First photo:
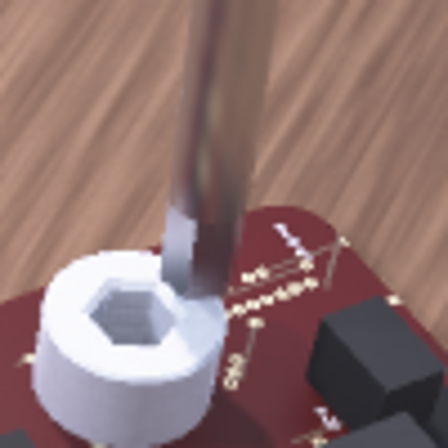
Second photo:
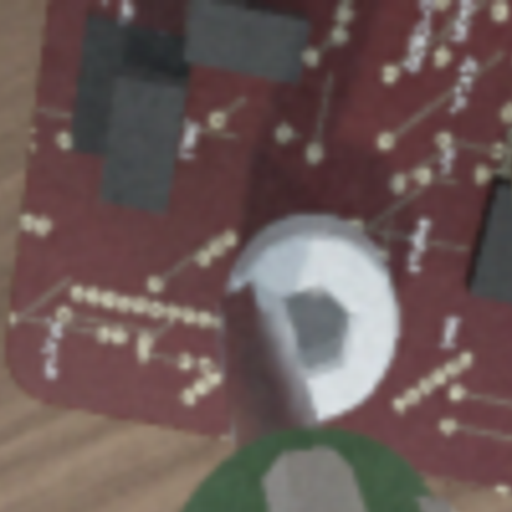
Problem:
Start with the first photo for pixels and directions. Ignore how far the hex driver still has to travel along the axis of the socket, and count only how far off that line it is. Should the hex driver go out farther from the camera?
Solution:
No

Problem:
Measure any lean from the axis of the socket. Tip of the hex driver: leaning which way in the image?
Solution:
Right

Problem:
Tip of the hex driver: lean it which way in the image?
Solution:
Left

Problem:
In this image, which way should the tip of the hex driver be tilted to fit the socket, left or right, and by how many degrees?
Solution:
Left, 3 degrees

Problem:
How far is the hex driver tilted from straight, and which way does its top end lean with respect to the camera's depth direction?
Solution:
2 degrees, top end toward the camera

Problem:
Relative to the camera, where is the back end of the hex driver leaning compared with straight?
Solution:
Toward the camera

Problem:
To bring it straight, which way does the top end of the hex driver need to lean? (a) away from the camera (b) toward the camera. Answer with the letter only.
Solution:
a

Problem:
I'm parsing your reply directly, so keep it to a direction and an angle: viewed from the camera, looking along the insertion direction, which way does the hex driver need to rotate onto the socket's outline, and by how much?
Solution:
clockwise 10°

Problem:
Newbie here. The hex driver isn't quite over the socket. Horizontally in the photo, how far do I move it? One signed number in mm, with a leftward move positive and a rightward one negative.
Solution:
+4.4 mm
